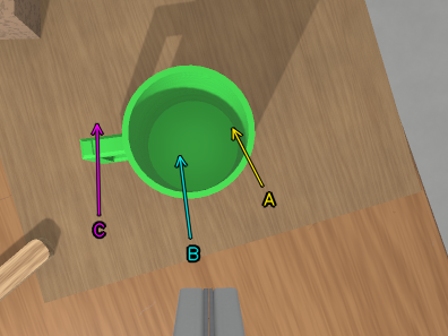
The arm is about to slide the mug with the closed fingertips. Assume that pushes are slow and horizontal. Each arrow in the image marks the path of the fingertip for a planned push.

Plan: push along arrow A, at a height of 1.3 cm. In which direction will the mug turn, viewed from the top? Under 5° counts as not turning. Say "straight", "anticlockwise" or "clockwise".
anticlockwise
